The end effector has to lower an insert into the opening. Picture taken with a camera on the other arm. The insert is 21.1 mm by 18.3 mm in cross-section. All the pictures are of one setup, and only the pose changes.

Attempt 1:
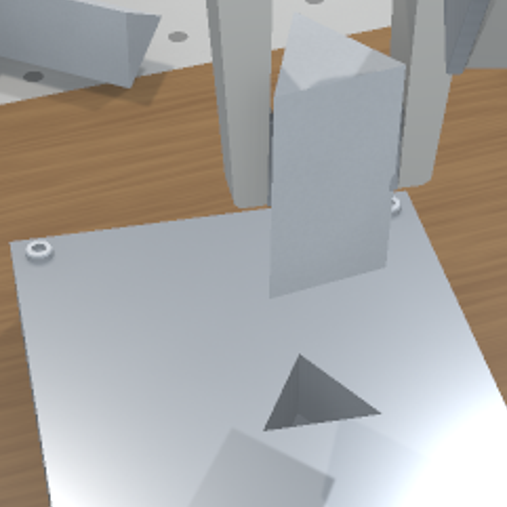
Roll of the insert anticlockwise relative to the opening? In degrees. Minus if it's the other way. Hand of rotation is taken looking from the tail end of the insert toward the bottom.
9
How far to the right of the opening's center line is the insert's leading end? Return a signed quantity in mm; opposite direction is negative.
-0.9
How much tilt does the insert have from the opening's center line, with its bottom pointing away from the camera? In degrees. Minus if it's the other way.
6
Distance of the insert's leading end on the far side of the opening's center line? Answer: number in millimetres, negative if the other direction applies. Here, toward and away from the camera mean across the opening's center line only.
3.6
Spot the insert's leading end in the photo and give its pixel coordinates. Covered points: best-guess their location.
(314, 259)
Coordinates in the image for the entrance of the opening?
(314, 398)

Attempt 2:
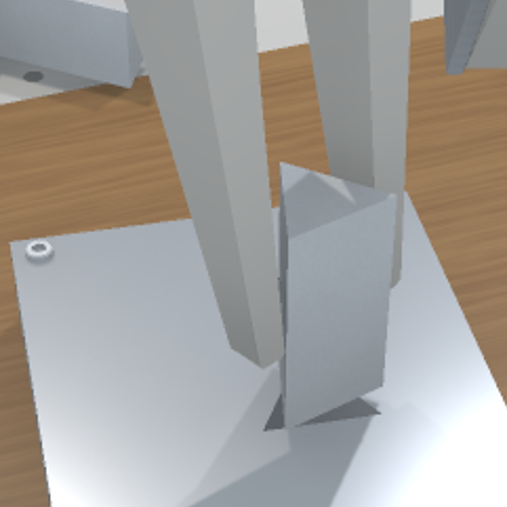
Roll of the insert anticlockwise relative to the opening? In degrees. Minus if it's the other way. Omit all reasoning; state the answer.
21
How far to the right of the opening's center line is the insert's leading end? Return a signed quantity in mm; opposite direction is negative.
0.0
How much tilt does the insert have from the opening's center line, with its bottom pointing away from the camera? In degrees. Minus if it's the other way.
0
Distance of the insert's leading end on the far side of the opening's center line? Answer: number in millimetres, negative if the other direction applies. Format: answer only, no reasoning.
0.0
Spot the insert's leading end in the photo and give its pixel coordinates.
(315, 388)
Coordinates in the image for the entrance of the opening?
(314, 398)
